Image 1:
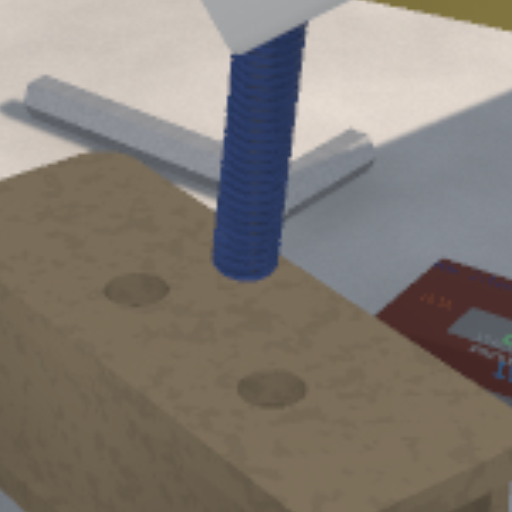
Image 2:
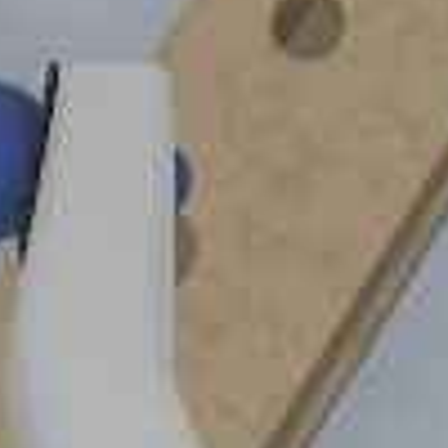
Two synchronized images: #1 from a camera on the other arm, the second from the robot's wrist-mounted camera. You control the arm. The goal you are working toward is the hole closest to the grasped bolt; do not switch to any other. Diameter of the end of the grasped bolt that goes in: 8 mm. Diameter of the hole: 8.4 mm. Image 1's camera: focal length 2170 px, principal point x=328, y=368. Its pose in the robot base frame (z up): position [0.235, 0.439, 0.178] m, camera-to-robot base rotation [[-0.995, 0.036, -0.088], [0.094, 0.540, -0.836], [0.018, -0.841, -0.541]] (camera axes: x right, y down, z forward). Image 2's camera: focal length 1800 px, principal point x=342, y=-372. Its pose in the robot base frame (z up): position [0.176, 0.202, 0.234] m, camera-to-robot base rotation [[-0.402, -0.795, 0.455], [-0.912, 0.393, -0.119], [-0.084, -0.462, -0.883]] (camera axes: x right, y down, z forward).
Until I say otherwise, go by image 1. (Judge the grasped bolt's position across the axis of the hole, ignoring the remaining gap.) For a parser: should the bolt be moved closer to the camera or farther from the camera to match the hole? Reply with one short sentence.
It should be moved closer to the camera.
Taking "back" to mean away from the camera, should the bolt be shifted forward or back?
forward
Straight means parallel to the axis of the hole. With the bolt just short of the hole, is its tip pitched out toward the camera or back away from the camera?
Back away from the camera
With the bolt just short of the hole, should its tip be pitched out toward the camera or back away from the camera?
Out toward the camera
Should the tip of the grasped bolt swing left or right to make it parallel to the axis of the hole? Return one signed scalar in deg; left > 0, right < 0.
-5
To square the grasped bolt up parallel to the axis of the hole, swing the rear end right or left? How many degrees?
5° left
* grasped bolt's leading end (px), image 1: x=244, y=261
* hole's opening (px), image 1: x=272, y=388
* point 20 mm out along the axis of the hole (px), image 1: x=272, y=242
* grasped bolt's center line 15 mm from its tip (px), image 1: x=255, y=159
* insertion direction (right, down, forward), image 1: [-0.02, 0.84, 0.54]
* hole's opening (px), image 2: x=158, y=250
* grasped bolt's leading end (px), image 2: x=155, y=181
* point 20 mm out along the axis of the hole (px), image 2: x=123, y=217
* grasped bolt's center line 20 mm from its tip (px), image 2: x=85, y=173
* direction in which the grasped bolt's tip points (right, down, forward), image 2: [0.22, 0.32, 0.92]
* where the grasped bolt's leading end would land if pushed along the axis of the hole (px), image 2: x=180, y=208
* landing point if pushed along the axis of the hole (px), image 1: x=245, y=372
